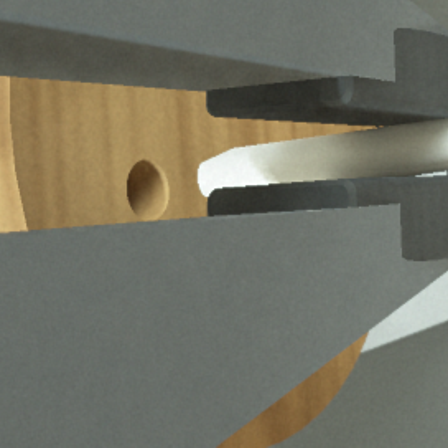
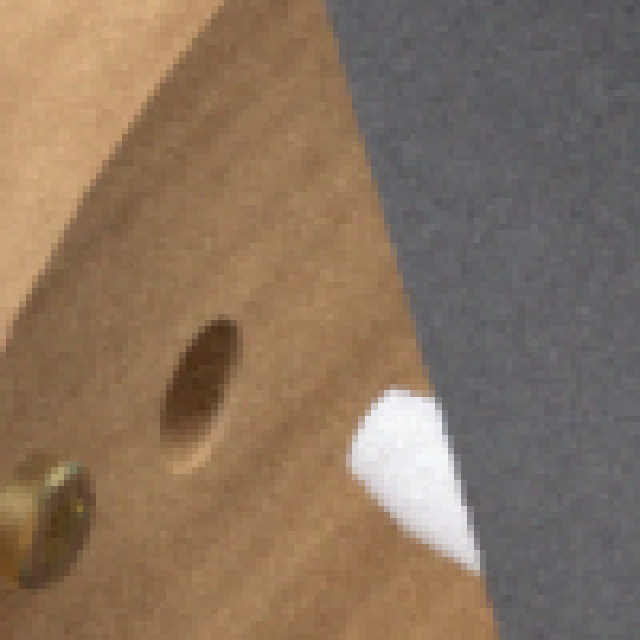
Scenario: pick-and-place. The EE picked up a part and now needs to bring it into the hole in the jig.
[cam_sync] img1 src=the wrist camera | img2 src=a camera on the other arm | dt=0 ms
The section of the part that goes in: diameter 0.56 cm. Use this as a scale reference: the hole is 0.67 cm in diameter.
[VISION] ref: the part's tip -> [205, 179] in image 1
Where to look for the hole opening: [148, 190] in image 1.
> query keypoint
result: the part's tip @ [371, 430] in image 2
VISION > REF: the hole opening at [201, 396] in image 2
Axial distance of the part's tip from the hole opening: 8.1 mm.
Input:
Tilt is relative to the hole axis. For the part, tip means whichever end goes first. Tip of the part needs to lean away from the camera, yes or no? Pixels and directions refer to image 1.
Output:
Yes
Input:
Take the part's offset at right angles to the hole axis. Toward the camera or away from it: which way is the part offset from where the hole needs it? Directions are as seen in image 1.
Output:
Toward
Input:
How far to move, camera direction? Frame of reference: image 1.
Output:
1.4 mm away from the camera.
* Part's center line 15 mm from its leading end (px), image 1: [346, 158]
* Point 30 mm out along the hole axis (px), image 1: [401, 149]
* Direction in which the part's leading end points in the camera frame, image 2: [-0.84, -0.52, 0.16]
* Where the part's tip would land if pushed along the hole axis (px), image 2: [201, 368]
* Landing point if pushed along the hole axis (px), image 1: [139, 189]
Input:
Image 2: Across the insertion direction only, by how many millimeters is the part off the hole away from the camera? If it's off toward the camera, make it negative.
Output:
-0.9 mm
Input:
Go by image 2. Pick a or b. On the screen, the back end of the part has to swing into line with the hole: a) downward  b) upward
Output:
b
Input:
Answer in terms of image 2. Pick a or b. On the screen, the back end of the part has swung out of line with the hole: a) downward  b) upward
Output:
a
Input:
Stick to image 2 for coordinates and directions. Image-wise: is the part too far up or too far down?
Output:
Too far up
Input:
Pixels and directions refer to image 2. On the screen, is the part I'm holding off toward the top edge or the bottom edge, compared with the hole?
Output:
top
